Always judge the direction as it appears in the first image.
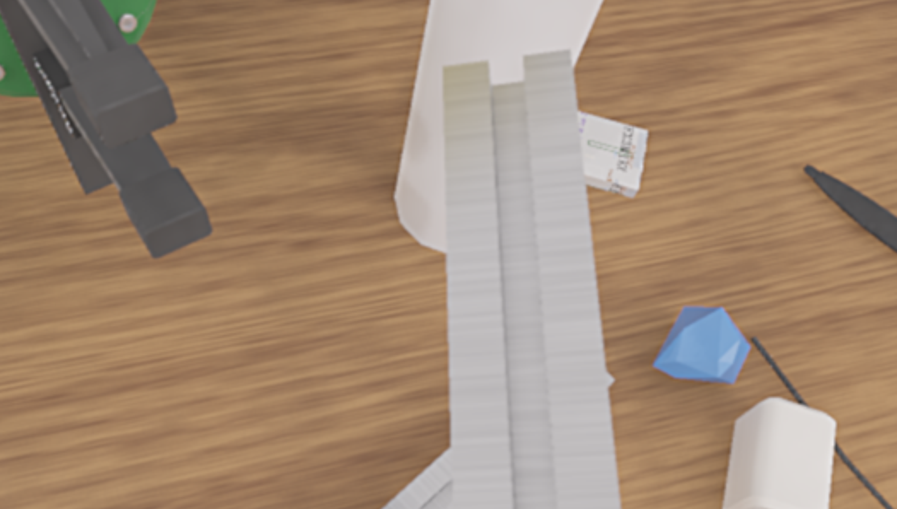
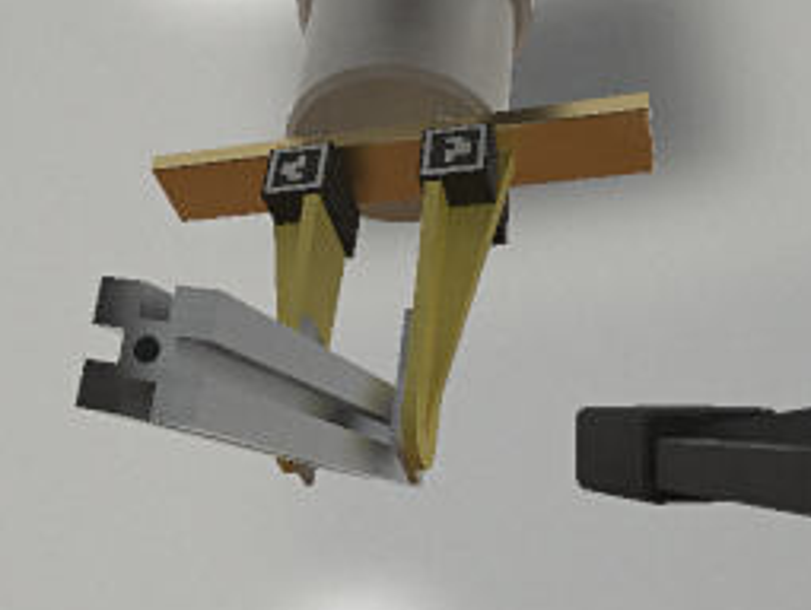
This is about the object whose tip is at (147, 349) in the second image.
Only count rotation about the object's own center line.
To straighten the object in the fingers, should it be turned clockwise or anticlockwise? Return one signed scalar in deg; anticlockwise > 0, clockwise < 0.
-11

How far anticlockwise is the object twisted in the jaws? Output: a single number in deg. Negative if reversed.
11

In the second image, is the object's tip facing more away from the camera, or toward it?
Toward
